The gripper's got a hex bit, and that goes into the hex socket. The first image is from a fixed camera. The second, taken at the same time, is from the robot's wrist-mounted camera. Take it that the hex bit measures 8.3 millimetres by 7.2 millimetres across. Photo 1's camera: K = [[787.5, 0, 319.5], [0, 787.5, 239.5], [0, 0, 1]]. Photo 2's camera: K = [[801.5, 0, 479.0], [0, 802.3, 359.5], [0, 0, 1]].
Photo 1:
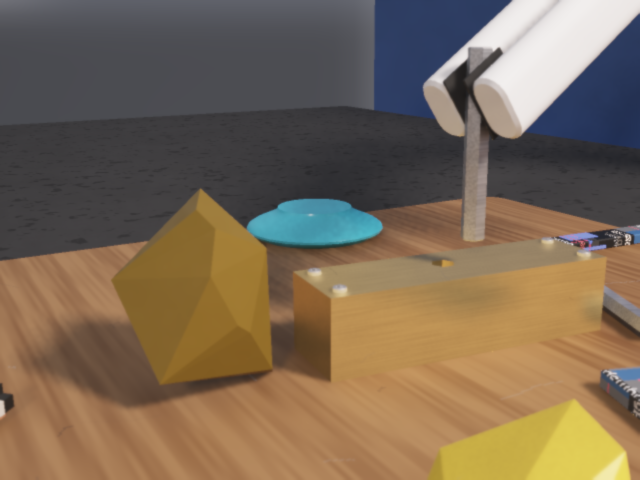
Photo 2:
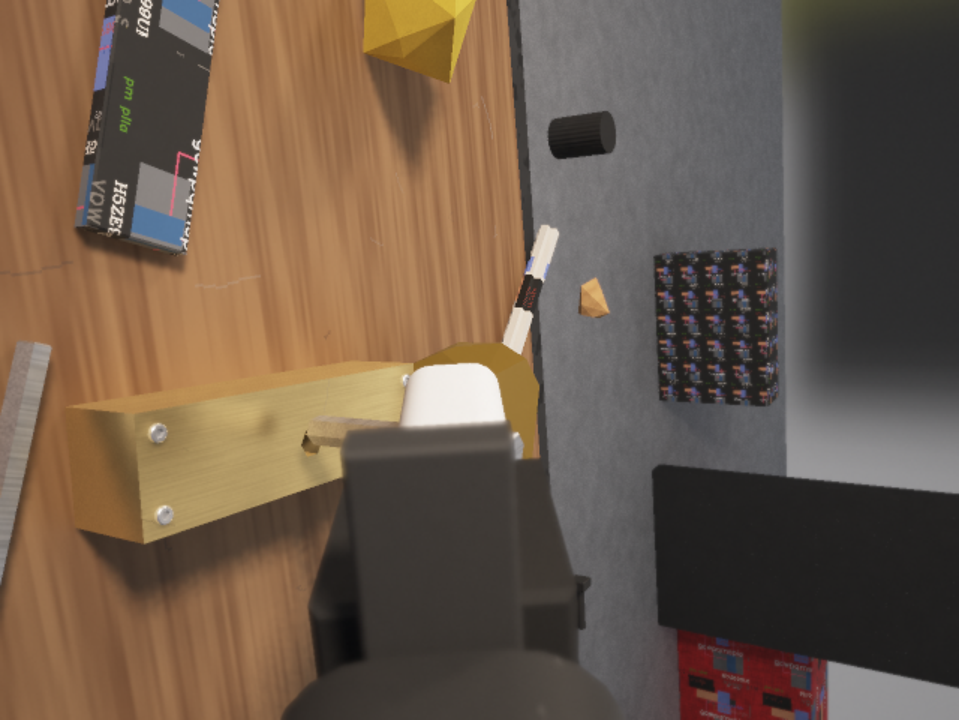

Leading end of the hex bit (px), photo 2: (315, 429)
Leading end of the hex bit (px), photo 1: (472, 239)

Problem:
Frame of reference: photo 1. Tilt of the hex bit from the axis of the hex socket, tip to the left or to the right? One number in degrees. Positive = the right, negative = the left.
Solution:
0
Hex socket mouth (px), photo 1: (442, 263)
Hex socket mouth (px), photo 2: (311, 442)
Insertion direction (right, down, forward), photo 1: [0.01, 0.97, 0.25]
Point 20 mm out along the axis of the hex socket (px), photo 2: (364, 448)
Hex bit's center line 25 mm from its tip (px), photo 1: (475, 166)
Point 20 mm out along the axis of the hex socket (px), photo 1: (444, 207)

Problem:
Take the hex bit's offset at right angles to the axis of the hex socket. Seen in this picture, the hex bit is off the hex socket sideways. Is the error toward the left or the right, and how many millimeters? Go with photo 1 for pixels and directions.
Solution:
Toward the right, 10 mm

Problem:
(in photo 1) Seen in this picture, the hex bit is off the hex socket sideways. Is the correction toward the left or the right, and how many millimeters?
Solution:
Toward the left, 10 mm
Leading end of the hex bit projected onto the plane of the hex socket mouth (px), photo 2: (291, 427)
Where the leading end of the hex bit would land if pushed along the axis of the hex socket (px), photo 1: (471, 265)
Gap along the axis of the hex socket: 9 mm
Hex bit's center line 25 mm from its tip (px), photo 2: (386, 436)

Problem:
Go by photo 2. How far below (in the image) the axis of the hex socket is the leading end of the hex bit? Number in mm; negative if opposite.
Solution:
-4
